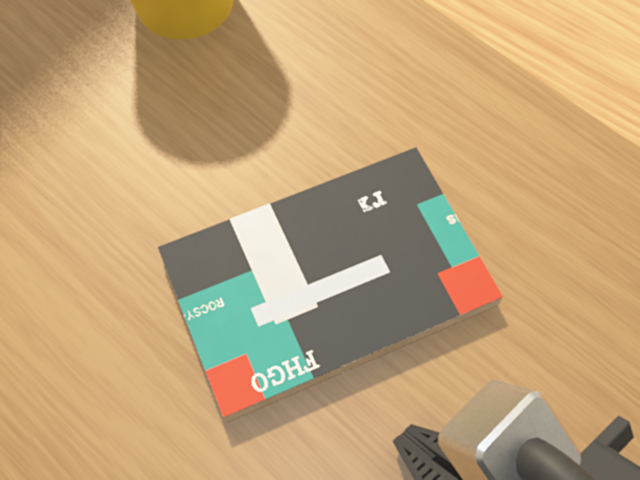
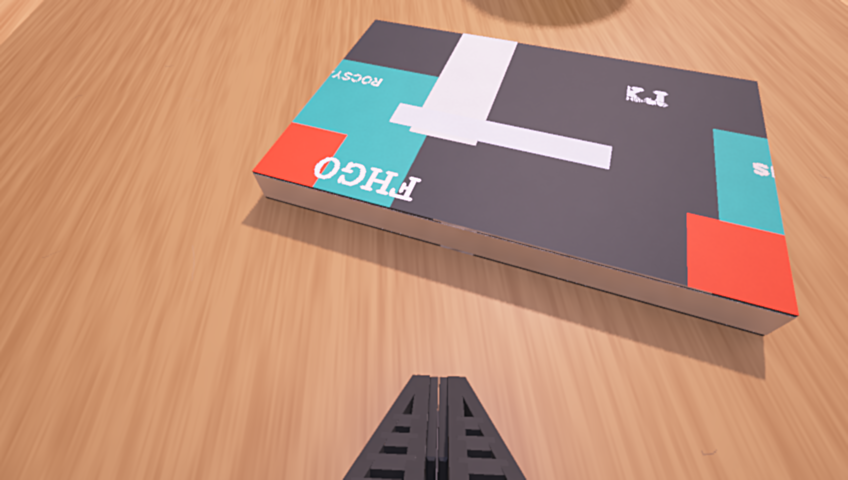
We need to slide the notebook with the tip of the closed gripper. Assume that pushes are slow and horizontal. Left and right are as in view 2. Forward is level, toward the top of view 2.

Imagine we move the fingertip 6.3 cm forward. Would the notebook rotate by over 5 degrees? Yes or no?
Yes

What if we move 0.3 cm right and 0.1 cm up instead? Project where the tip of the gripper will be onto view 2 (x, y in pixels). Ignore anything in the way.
(454, 389)
